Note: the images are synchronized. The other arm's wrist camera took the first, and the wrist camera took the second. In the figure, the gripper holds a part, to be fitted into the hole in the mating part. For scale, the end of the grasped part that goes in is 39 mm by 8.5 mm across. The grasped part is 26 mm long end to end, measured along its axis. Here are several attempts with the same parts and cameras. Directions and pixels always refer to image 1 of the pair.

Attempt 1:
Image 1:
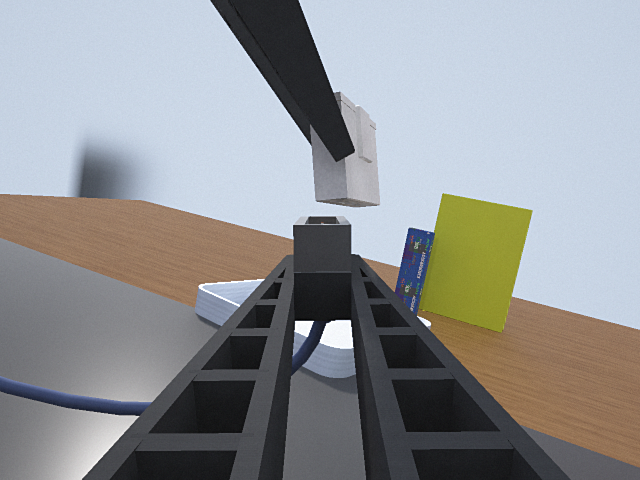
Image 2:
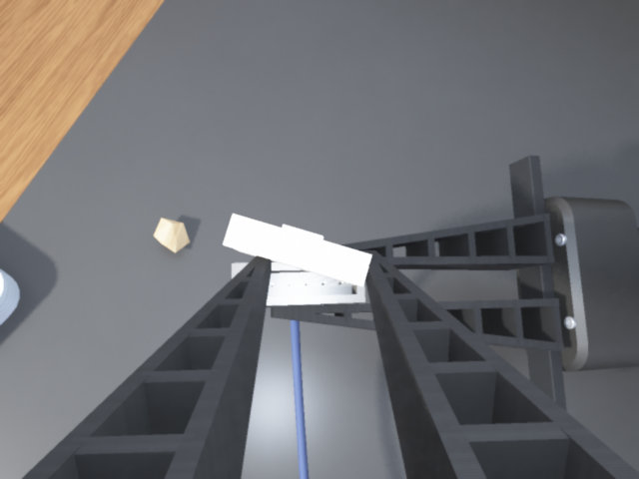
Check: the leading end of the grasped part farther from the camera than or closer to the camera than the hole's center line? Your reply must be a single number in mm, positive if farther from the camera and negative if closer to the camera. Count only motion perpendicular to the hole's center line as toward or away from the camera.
0
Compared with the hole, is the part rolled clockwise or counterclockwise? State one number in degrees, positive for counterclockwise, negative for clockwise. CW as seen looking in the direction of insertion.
-18
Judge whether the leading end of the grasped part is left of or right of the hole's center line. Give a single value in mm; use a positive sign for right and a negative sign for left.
9
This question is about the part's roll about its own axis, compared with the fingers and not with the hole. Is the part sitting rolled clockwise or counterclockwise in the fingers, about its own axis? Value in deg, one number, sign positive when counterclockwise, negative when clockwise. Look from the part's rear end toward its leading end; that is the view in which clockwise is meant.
-18
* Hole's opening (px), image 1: (322, 219)
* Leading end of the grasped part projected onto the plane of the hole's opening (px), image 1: (351, 219)

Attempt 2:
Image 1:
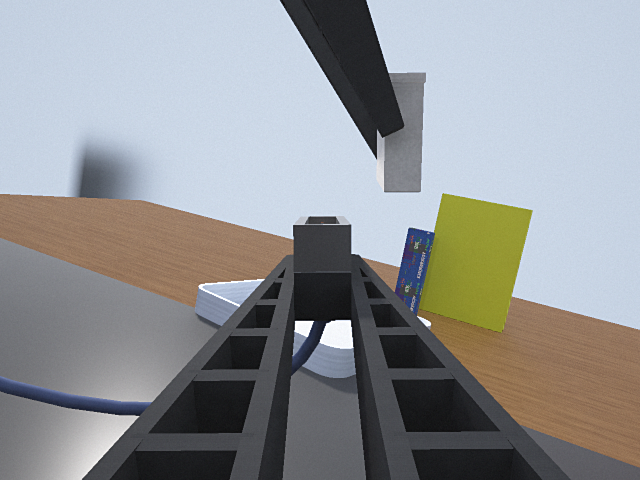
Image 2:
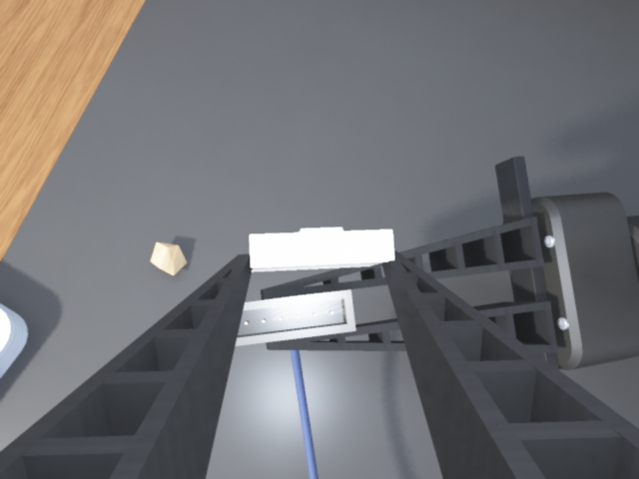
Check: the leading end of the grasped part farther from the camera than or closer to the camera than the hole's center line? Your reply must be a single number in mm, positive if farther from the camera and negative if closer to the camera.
-8
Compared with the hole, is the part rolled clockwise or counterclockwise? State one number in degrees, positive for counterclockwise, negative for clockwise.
-4
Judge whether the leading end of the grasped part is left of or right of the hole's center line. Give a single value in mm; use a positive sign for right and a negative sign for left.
20
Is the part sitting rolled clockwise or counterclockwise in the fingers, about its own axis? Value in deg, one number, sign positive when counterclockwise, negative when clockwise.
1
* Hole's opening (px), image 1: (322, 219)
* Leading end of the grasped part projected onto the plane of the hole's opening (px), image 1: (395, 221)

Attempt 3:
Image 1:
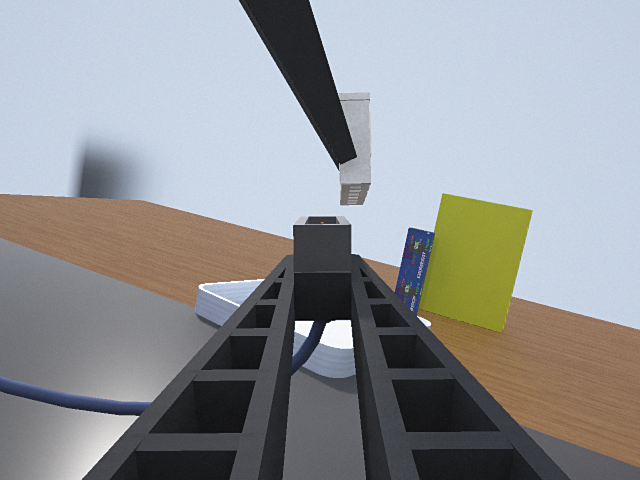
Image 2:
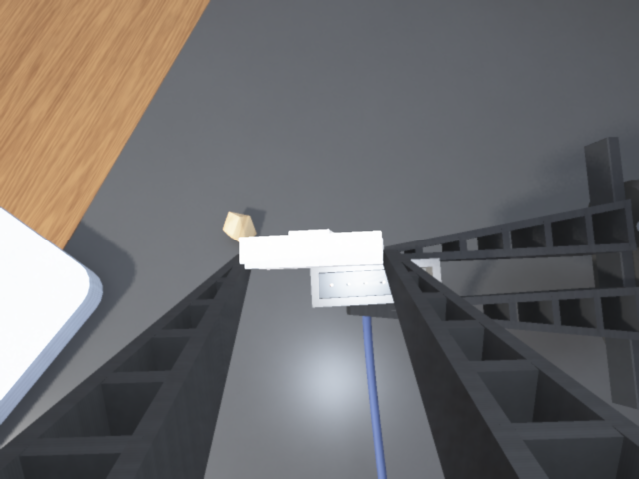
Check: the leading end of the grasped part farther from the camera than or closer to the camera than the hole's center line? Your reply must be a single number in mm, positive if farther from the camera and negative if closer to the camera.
18
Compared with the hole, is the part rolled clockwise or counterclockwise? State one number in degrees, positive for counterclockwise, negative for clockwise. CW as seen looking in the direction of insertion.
-1
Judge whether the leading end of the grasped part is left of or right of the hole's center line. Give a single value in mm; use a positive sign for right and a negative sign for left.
10
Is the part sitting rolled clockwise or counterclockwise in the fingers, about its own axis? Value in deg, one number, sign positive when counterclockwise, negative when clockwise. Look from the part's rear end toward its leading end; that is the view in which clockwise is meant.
0
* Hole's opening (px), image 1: (322, 219)
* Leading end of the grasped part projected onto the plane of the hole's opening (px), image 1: (353, 216)

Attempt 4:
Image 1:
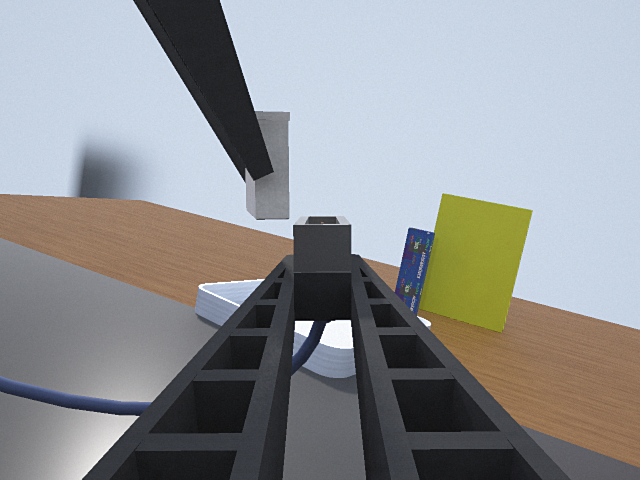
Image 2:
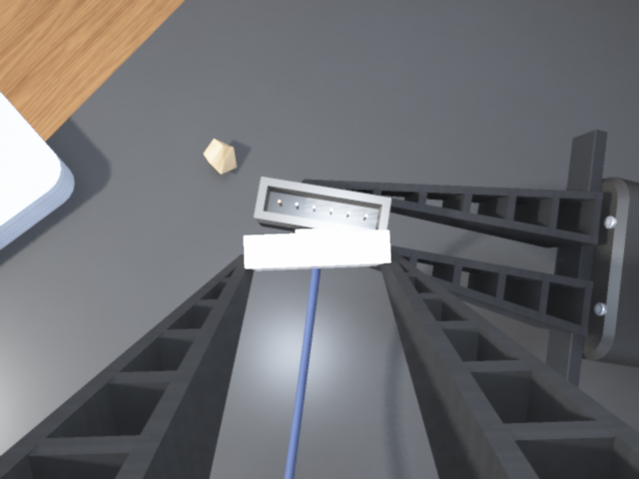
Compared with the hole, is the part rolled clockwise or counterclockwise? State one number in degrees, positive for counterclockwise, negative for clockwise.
12
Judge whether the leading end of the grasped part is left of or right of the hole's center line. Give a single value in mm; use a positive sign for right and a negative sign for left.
-16
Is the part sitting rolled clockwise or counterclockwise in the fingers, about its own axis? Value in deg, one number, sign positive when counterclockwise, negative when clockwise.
1
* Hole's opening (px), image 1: (322, 219)
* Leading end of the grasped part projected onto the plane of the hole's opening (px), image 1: (265, 220)

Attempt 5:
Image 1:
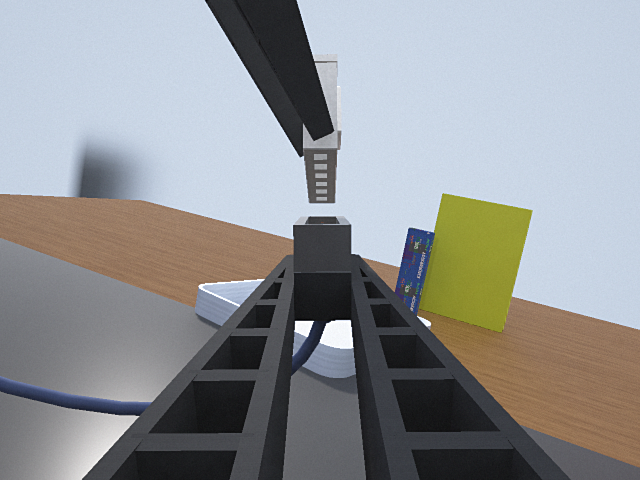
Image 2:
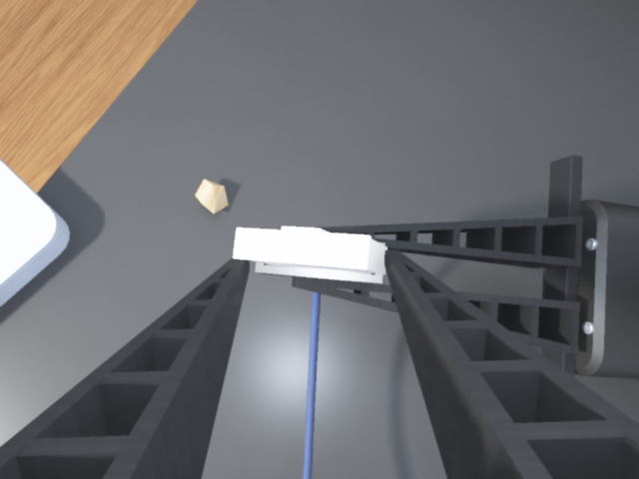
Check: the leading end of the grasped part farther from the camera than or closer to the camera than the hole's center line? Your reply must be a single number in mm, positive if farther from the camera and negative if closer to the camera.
-2
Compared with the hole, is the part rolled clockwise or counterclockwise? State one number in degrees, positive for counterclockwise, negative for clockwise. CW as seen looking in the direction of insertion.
-1
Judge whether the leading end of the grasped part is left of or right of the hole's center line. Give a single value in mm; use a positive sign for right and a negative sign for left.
0
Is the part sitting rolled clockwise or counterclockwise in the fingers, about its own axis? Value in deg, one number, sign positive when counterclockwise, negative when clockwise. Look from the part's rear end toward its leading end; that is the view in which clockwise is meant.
-8
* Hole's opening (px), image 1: (322, 219)
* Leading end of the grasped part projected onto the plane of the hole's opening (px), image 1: (321, 220)
